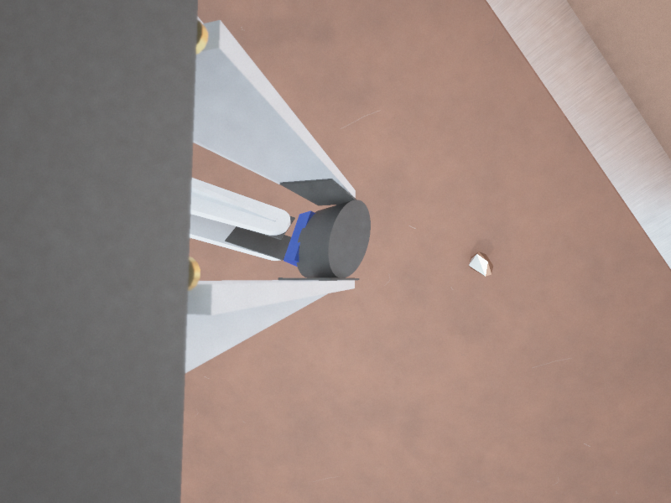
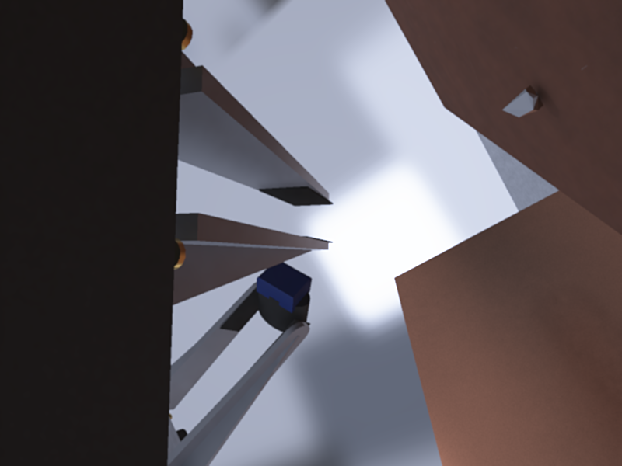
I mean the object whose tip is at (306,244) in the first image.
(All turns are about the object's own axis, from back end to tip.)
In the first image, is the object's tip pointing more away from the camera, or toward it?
Away
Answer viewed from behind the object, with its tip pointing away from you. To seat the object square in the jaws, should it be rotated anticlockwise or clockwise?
Anticlockwise
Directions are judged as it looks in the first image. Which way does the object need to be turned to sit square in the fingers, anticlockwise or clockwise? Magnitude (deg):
20° anticlockwise
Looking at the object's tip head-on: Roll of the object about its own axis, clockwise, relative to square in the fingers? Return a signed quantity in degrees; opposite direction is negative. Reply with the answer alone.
-20
